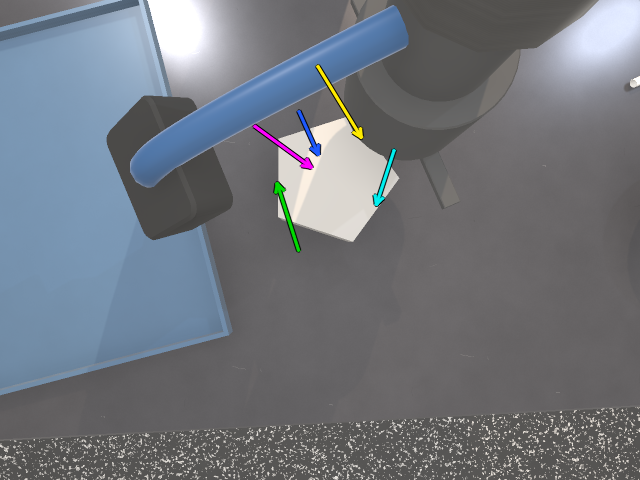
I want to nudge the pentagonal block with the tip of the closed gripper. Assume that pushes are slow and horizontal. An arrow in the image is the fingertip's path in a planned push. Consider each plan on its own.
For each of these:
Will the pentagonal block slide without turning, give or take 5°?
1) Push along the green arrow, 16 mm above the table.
No
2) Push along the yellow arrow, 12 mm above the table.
No
